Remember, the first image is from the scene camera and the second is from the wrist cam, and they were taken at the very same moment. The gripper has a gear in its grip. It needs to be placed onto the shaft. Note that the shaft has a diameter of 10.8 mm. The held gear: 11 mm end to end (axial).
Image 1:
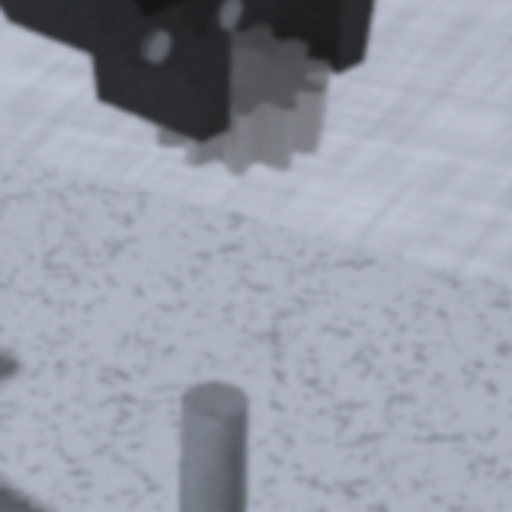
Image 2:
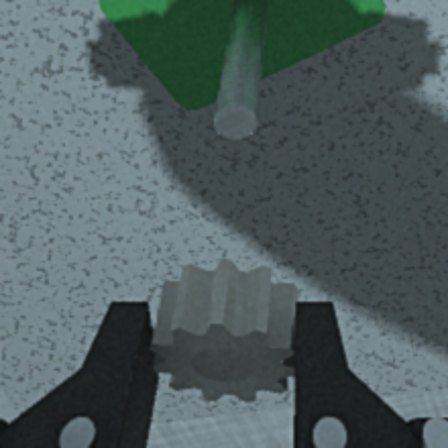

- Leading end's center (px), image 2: [232, 301]
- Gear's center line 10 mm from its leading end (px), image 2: [224, 361]
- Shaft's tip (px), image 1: [215, 396]
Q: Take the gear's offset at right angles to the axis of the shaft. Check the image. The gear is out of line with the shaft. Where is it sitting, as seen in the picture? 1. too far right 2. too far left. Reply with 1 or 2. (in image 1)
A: 1
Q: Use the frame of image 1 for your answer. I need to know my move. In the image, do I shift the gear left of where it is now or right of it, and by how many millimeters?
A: Left of it, 2.5 mm
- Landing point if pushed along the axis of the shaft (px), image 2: [249, 125]
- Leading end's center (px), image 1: [236, 127]
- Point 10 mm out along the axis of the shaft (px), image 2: [231, 154]
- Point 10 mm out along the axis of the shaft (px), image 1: [216, 341]
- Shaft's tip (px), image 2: [235, 124]
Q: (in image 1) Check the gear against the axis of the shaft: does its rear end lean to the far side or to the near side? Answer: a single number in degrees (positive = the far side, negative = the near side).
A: -6
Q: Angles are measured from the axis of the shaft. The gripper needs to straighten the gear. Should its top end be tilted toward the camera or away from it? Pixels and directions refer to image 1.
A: away
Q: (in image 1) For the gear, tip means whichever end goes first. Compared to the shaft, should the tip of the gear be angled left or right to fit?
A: Right.
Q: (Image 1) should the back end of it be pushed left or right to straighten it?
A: left
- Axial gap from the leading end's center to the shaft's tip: 45.7 mm
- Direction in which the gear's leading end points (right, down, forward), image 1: [0.00, 0.79, 0.61]
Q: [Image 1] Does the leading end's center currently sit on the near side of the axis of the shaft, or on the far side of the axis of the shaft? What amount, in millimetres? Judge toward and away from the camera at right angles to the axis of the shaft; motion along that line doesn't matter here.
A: Far side, 2.5 mm
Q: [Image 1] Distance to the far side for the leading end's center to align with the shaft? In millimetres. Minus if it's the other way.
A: -2.5
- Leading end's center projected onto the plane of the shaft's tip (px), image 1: [231, 388]
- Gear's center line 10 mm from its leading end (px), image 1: [241, 71]
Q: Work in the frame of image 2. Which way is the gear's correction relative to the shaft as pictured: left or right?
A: Left
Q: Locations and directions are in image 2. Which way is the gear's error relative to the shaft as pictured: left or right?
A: Right
